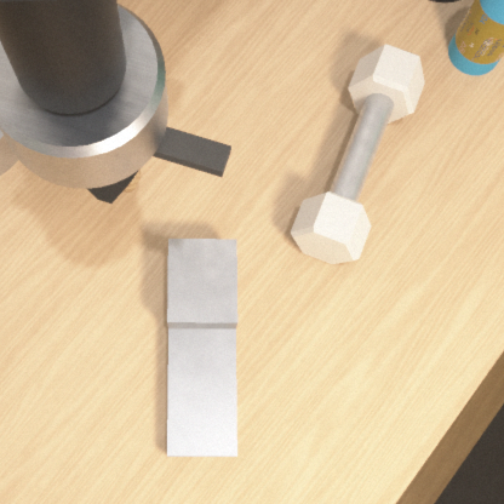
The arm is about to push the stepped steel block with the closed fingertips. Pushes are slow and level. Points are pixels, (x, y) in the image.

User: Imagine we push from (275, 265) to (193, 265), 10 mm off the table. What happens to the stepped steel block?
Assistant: It slides, and turns counterclockwise by about 25° (seen from above).
